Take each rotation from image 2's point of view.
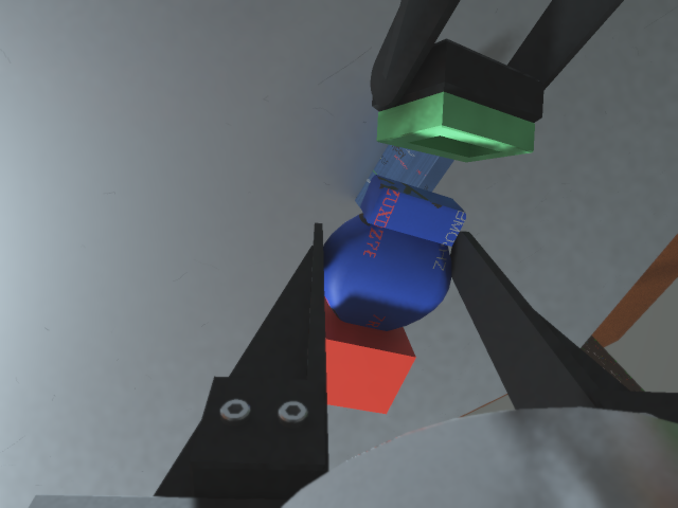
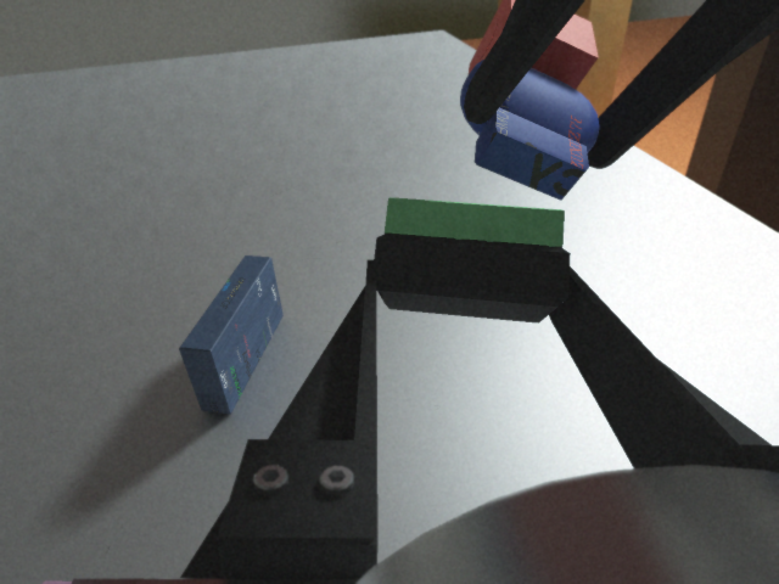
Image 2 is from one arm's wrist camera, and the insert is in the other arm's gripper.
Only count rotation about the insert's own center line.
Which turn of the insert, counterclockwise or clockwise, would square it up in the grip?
Clockwise
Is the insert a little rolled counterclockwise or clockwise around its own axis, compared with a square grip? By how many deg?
6.2 degrees counterclockwise
